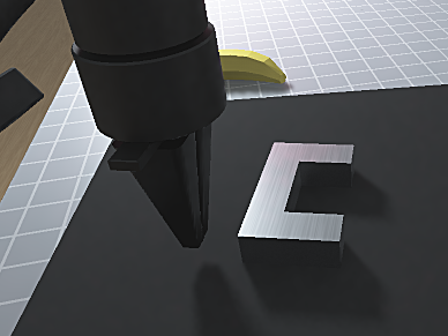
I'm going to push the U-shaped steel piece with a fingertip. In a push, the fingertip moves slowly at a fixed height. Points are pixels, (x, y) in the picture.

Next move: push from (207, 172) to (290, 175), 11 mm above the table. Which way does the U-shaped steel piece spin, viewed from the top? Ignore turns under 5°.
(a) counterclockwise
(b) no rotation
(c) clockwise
c
